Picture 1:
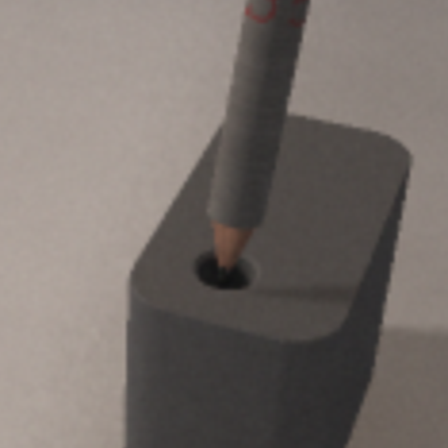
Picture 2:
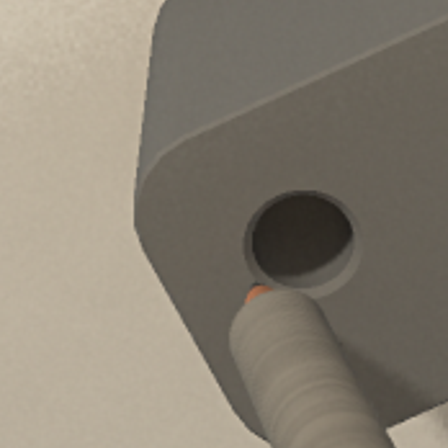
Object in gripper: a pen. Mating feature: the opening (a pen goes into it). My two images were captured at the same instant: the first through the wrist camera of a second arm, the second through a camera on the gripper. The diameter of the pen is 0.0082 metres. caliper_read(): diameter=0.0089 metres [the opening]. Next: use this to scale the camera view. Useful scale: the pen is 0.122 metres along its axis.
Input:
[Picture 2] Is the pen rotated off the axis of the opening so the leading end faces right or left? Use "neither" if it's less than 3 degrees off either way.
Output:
Left
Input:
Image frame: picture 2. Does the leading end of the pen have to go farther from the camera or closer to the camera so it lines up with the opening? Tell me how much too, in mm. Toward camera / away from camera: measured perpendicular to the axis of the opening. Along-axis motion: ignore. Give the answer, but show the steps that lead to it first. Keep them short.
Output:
Picture 2: leading end at (255,286), opening at (303,245)
Picture 1: leading end at (223,279), opening at (227,268)
Let g be the gap along the axis, d the offset away from picture 2's camera, and s the offset to the right in picture 2
s ≈ -4.2 mm
In picture 2 it looks 3.3 mm out along the axis: 0.4 g + 0.92 d + 0.02 s = 3.3
In picture 1 it looks -1.5 mm out along the axis: 0.8 g - 0.38 d + 0.47 s = -1.5
Solving: g = 1.9 mm, d = 2.8 mm
So: Closer, 2.8 mm
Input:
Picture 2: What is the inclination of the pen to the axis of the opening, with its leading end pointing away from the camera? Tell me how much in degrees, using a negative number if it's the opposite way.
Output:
1
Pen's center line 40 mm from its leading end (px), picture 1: (275,14)
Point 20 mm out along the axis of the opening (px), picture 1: (237,155)
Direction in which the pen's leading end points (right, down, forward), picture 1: [-0.12, 0.84, 0.54]
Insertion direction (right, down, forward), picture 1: [-0.01, 0.76, 0.65]
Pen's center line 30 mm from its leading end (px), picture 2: (328,440)
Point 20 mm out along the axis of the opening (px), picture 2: (309,346)
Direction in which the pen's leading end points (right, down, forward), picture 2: [-0.30, -0.32, 0.90]
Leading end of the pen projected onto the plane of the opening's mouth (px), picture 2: (255,277)
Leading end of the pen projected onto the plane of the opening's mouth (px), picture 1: (222,289)
